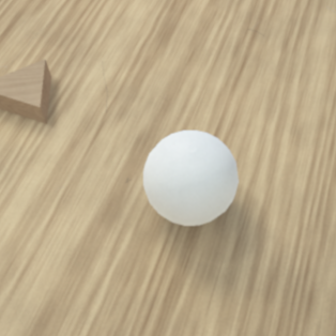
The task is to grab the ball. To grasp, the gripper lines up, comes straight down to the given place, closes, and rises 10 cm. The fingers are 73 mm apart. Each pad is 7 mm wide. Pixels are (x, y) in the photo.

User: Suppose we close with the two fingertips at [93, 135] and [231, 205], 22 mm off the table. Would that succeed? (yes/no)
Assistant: yes
